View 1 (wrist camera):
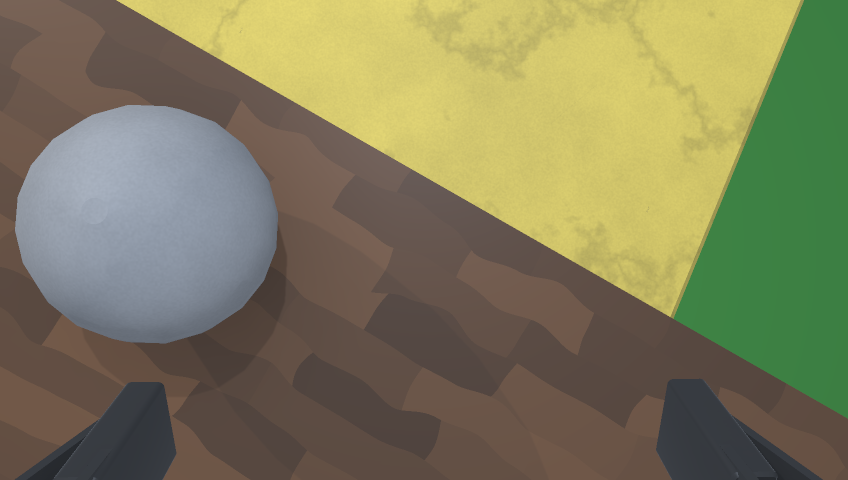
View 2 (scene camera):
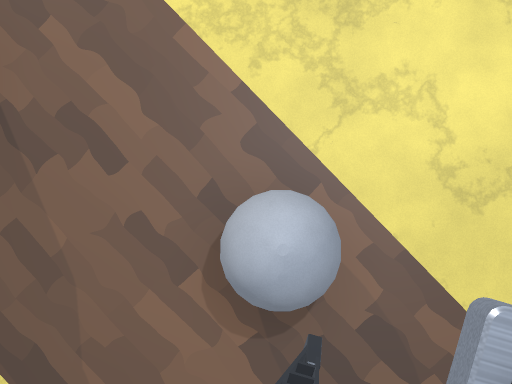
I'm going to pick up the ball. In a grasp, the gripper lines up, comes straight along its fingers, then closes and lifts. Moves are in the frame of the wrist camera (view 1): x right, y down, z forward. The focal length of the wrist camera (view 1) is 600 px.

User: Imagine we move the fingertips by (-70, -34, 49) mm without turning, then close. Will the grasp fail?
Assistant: No

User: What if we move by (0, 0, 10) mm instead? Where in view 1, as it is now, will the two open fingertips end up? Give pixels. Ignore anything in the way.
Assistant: (191, 404) and (641, 401)
